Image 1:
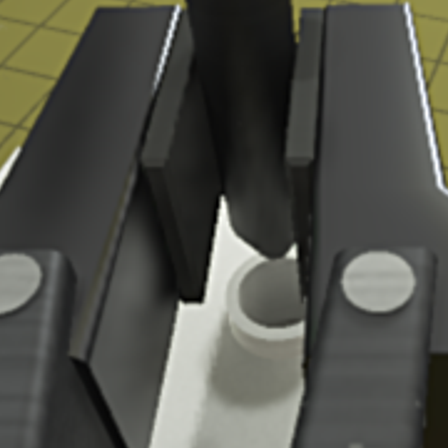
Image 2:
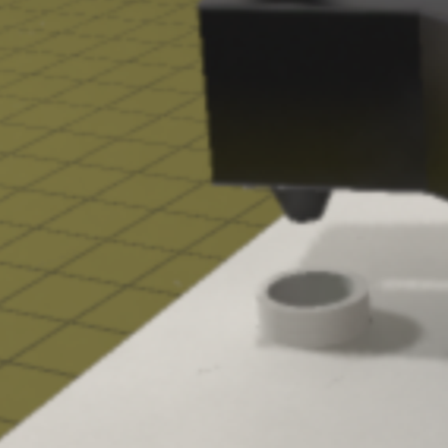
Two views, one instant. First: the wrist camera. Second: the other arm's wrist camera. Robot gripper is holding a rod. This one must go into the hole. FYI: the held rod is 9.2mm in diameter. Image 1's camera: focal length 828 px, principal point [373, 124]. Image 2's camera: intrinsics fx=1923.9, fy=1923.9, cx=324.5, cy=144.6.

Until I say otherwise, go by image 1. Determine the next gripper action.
It's lined up and straight, so guide it straight in.
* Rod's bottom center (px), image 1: [274, 245]
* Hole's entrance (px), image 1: [280, 291]
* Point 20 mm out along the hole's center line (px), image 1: [264, 181]
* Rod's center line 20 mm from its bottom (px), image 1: [256, 118]
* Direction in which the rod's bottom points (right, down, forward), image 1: [0.01, 0.72, 0.69]
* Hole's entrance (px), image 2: [311, 289]
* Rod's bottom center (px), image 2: [305, 216]
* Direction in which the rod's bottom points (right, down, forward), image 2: [0.06, 0.95, 0.32]
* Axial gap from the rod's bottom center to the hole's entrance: 9.0 mm
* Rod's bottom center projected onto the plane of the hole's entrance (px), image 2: [310, 288]
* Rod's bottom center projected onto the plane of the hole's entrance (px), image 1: [280, 290]
